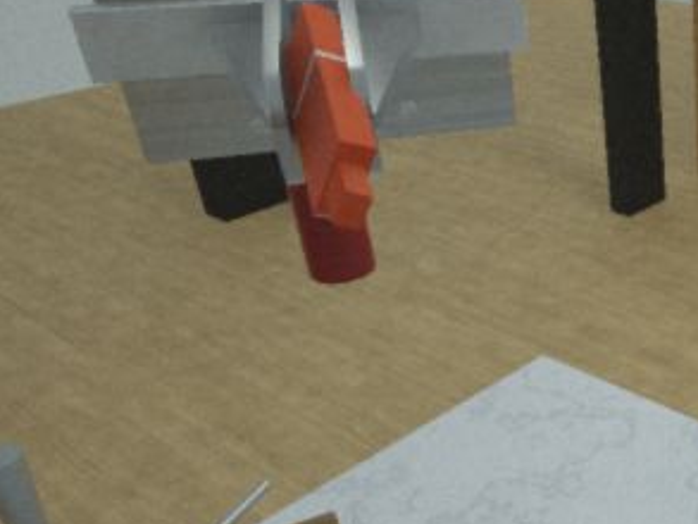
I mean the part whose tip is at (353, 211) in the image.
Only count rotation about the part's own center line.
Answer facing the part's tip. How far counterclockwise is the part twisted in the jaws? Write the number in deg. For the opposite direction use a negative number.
-26
